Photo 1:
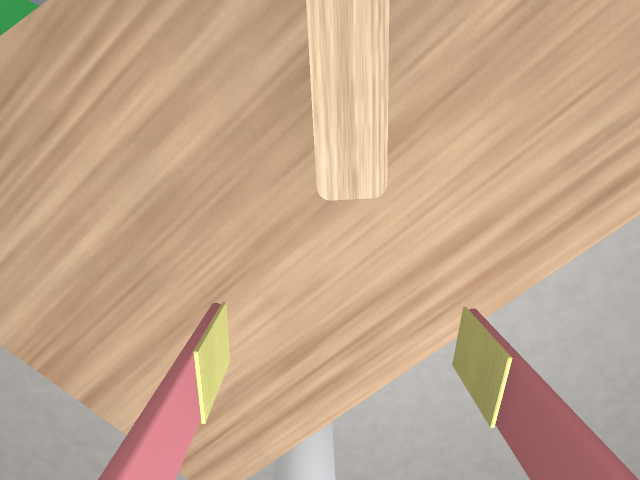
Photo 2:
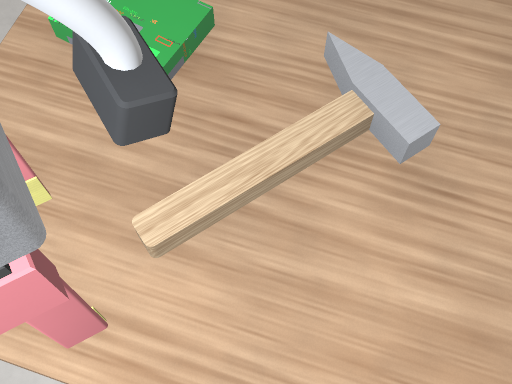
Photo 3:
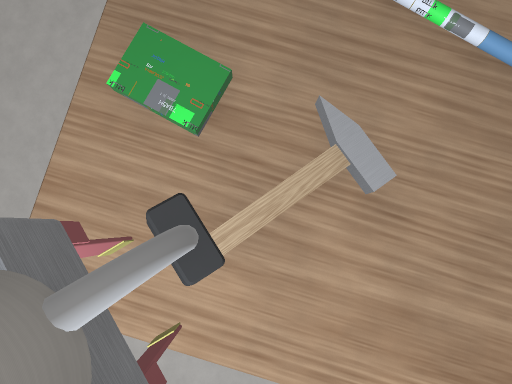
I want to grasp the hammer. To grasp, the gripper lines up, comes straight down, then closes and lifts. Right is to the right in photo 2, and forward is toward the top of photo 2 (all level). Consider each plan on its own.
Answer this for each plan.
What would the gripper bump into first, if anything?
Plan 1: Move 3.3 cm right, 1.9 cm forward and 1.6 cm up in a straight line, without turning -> Nothing
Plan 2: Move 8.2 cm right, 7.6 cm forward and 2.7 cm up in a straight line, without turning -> Nothing
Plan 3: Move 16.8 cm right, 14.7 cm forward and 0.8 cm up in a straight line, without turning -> Nothing
